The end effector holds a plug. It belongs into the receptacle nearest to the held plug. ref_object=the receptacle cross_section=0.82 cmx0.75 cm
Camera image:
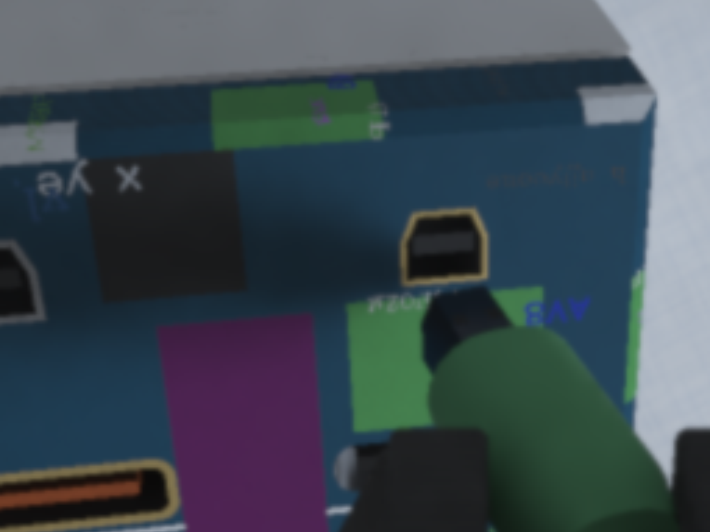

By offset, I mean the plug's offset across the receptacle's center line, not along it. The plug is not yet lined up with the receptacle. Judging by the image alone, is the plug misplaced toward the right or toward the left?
Toward the left
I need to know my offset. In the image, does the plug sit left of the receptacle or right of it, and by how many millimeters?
Left of it, 0.9 mm
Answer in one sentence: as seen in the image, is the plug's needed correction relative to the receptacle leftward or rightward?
Its needed correction is rightward.
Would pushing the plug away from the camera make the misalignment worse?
Yes
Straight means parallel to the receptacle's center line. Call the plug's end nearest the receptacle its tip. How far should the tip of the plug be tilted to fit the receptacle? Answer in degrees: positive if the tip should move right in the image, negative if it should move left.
+10°
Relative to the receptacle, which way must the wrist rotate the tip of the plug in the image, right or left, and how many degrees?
Right, 10 degrees
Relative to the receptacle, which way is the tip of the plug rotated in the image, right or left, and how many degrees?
Left, 10 degrees
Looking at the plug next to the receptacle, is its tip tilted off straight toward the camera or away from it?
Its tip is tilted off toward the camera.
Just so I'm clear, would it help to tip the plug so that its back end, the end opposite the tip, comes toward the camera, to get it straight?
Yes
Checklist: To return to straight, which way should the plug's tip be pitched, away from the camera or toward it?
The tip should be pitched 3° away from the camera.
